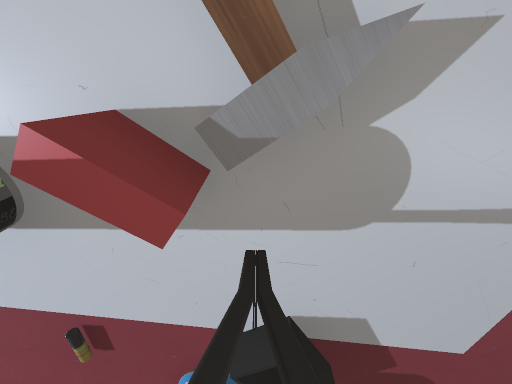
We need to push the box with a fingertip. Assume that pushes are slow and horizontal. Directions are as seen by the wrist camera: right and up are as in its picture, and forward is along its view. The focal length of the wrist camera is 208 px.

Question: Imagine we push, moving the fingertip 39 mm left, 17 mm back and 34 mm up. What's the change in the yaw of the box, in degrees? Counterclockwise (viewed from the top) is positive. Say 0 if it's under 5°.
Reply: 10

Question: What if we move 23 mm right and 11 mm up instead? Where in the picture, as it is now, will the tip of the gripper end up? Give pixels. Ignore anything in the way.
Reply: [298, 237]

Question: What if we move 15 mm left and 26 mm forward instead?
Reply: [232, 244]
